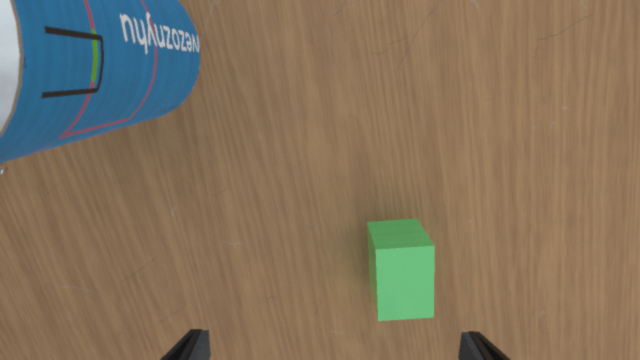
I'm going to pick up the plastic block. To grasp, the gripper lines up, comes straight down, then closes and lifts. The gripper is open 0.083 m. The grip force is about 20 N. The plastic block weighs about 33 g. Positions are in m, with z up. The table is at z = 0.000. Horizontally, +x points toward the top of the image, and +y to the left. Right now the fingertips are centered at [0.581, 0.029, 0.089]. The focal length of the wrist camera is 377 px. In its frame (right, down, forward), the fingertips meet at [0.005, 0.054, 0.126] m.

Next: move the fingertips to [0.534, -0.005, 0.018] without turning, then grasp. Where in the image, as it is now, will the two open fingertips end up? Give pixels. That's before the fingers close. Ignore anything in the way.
[314, 325] and [465, 326]

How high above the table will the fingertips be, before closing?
0.018 m

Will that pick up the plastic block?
No

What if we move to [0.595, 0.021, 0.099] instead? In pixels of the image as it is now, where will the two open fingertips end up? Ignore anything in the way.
[221, 326] and [502, 328]

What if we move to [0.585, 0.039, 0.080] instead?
[186, 316] and [421, 318]

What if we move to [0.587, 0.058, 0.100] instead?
[101, 351] and [378, 353]

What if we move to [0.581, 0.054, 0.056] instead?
[171, 287] and [370, 289]
